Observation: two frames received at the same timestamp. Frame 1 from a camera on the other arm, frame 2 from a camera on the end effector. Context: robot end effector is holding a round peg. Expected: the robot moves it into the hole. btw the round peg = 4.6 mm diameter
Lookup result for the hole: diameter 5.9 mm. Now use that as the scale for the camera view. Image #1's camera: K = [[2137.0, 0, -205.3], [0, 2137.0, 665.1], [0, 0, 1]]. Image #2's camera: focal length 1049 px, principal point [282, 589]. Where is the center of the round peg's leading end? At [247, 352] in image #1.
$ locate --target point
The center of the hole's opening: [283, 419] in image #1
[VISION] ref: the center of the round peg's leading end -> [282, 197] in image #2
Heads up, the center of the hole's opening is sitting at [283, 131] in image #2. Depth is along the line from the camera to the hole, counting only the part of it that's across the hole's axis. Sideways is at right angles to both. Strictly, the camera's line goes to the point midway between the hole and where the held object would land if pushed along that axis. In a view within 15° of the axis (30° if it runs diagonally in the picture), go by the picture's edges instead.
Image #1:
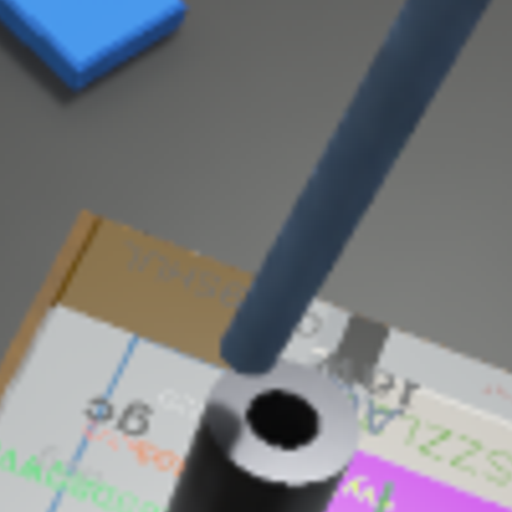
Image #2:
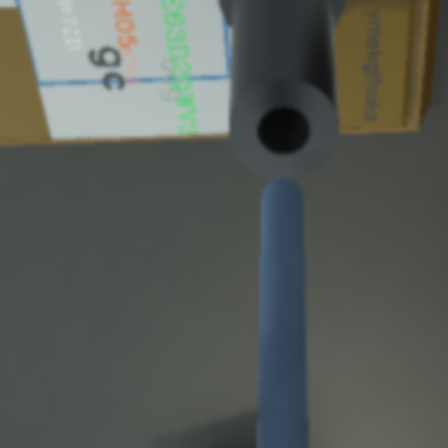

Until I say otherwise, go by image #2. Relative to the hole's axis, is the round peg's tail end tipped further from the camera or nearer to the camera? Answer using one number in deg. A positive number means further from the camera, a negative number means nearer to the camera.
-5.7
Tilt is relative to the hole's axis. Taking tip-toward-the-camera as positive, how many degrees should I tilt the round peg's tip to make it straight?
5.7 degrees
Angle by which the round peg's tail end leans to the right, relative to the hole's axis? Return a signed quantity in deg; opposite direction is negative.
-0.3
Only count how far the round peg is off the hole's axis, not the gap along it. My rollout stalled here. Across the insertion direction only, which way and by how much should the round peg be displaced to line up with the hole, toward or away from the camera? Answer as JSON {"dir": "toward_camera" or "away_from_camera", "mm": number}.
{"dir": "toward_camera", "mm": 4.5}
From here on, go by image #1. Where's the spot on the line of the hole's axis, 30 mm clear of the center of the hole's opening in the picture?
[401, 144]
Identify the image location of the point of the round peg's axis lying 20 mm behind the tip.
[347, 178]
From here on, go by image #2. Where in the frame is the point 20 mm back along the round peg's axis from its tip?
[282, 310]
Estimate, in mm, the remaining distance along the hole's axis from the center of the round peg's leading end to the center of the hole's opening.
5.4 mm
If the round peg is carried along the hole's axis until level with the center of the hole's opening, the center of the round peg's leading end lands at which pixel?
[282, 166]
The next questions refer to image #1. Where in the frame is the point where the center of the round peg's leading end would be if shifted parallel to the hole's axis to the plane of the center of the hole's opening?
[231, 396]
